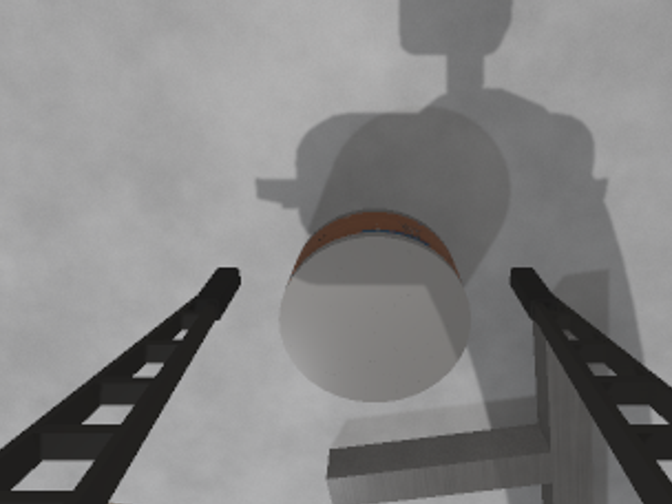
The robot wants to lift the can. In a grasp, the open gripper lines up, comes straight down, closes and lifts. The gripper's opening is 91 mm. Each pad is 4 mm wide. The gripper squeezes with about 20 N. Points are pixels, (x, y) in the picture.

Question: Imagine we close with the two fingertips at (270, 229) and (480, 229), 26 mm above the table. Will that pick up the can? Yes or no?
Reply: No
